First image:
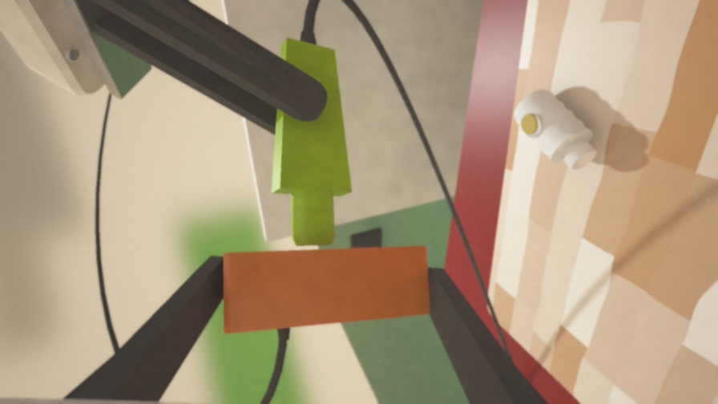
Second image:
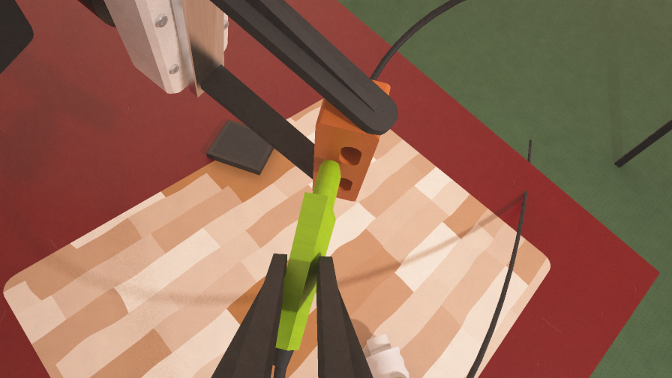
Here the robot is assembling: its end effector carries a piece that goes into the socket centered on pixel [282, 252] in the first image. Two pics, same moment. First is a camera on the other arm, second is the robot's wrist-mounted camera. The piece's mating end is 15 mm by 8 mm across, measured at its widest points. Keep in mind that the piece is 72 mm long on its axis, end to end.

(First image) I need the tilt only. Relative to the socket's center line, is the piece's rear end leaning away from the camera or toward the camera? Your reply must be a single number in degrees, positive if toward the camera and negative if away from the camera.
0
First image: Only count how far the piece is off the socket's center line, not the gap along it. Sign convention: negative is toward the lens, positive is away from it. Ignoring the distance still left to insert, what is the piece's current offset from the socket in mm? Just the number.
-4.5
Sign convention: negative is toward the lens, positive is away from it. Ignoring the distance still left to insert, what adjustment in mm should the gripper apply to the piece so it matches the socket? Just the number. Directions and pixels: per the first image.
4.5
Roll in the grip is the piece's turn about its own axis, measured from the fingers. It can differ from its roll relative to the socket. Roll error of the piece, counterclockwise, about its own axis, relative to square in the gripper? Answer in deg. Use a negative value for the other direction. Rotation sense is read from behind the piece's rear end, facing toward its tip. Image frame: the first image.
12
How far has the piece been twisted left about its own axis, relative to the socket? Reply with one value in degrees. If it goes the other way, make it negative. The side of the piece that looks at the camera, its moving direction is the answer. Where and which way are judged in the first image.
-11
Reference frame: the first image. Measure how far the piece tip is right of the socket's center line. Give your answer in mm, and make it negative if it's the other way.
10.8
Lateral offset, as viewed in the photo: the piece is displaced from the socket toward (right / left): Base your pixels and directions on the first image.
Right
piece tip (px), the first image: [314, 245]
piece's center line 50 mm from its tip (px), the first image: [309, 104]
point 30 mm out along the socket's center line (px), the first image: [280, 167]
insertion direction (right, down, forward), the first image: [0.05, 0.99, -0.14]
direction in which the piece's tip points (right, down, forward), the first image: [0.05, 0.99, -0.14]
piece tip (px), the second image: [332, 167]
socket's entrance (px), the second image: [350, 156]
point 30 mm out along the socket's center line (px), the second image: [332, 227]
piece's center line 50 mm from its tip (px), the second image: [300, 286]
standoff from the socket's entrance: 1.8 mm
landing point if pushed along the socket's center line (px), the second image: [332, 163]
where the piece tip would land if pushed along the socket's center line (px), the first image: [314, 250]
